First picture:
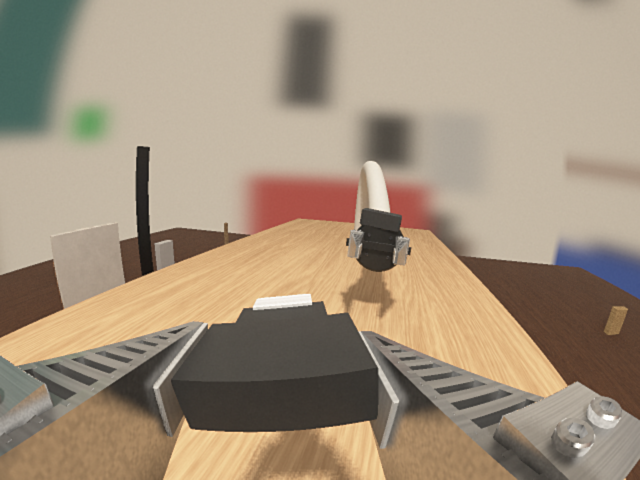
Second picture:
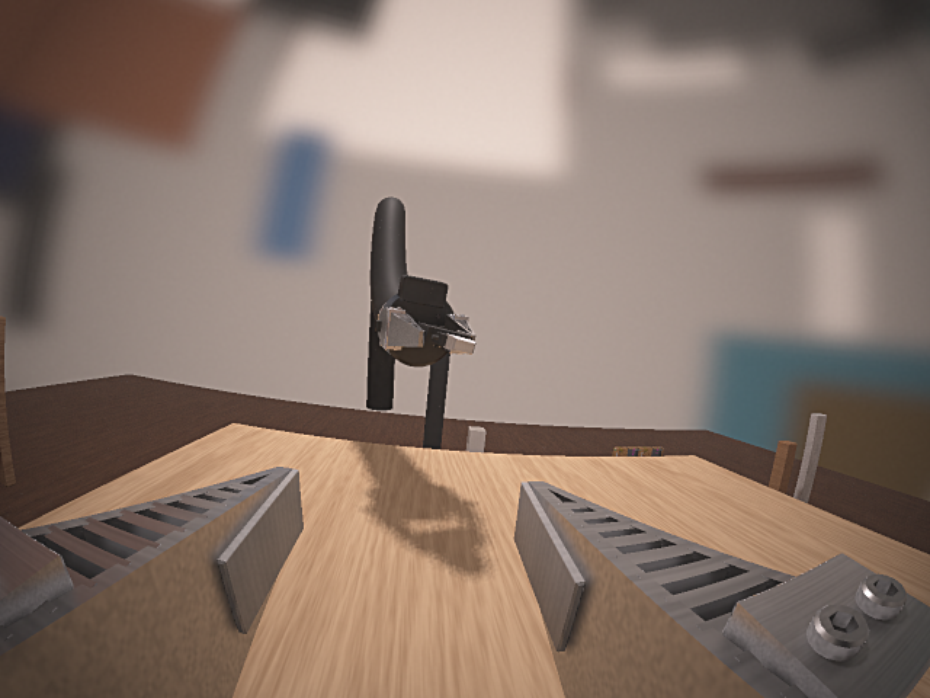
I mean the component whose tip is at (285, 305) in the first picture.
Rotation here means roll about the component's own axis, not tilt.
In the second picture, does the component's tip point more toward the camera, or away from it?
toward

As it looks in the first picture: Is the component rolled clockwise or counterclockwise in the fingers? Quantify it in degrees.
9° counterclockwise

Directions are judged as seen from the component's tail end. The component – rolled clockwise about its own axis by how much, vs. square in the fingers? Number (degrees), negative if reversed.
-9
